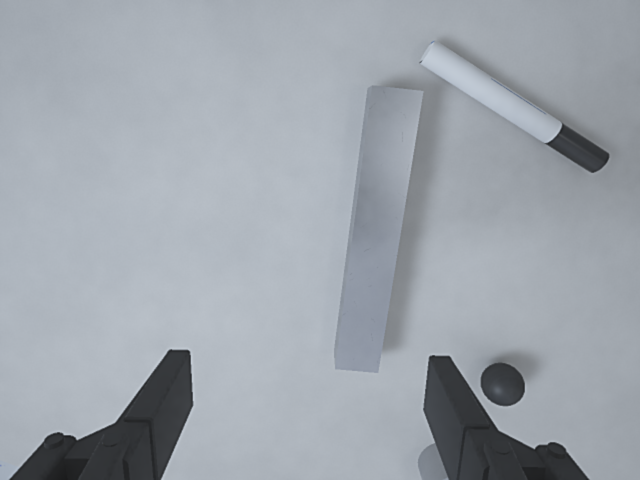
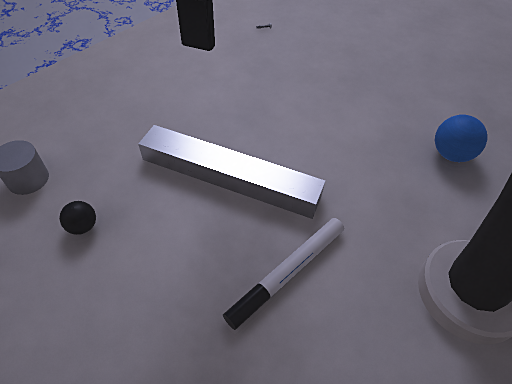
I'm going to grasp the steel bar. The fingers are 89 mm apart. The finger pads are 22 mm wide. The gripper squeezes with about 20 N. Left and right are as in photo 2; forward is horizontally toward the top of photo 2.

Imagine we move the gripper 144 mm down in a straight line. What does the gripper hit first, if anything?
The steel bar
